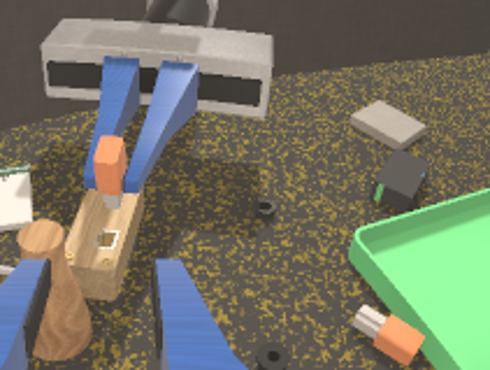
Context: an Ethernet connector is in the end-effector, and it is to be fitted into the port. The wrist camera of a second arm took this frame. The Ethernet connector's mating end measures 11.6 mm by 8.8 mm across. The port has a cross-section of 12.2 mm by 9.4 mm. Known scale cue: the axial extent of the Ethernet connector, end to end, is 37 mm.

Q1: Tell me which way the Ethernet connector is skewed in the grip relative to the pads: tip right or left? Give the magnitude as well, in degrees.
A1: 0°
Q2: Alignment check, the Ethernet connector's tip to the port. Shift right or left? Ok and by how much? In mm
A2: left, 5 mm
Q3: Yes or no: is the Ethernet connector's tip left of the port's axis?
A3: no
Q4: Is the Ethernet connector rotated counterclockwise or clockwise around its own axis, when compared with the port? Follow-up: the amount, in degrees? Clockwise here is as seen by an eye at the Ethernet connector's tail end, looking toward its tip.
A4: Can't tell exactly from this view: somewhere between 24° clockwise and 13° counterclockwise. I'd look again from closer, or from another side.
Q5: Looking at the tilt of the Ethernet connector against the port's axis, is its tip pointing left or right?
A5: right
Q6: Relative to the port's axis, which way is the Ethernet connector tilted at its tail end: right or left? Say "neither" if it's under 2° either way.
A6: left
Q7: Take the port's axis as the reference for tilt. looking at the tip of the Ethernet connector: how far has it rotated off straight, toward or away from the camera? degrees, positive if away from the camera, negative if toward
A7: +13°
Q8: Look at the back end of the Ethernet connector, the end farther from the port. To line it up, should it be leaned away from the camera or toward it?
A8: Away
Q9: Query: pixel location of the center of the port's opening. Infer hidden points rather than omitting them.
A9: (107, 239)
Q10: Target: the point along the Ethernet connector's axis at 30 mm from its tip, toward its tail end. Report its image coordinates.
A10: (109, 160)
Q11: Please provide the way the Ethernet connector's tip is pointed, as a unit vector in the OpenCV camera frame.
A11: [0.06, 0.50, 0.86]
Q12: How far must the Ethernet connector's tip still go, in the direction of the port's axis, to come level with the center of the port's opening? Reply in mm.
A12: 26 mm
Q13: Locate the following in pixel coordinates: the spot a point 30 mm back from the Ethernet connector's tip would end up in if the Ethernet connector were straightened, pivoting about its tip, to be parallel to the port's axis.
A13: (113, 150)
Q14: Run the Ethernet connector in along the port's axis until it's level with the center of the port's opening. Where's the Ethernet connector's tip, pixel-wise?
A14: (117, 237)
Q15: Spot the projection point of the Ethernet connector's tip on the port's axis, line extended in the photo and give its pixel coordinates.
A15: (105, 201)
